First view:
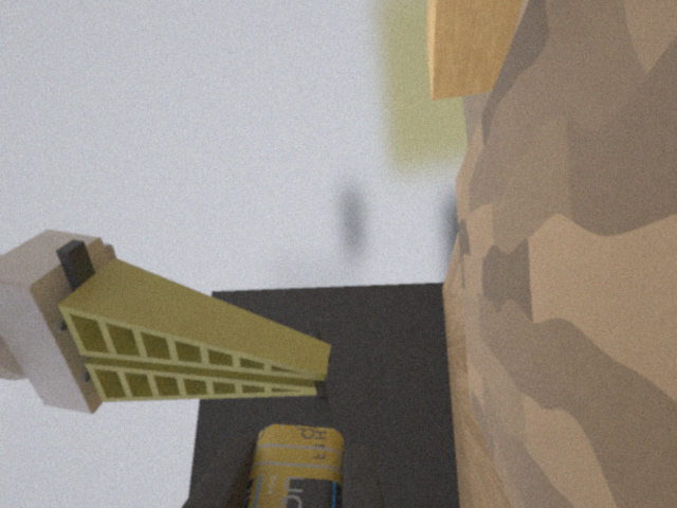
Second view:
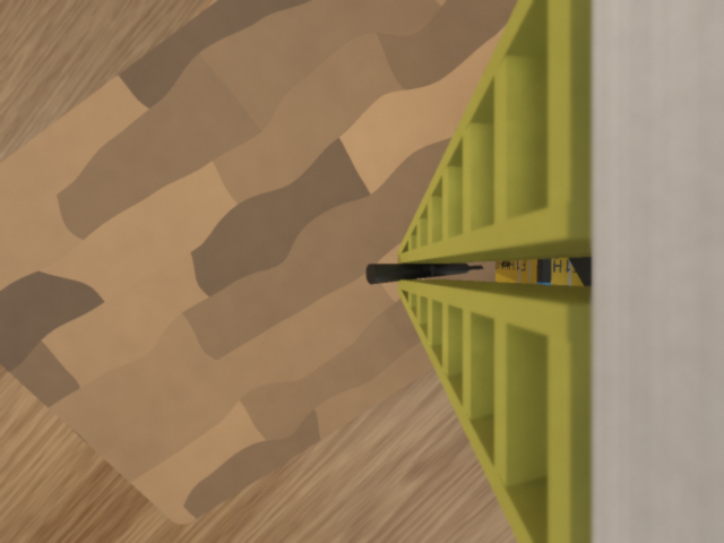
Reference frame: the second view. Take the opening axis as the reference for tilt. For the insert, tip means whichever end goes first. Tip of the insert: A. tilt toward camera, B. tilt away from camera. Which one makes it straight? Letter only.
A
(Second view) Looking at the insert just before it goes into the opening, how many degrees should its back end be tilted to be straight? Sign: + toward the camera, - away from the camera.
-10.2°
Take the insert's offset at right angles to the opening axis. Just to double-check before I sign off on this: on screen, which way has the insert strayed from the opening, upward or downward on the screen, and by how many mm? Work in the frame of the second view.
Downward, 1.2 mm
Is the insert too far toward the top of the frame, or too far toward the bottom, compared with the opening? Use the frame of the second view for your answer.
Too far toward the bottom
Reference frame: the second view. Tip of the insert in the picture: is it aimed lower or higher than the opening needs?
higher
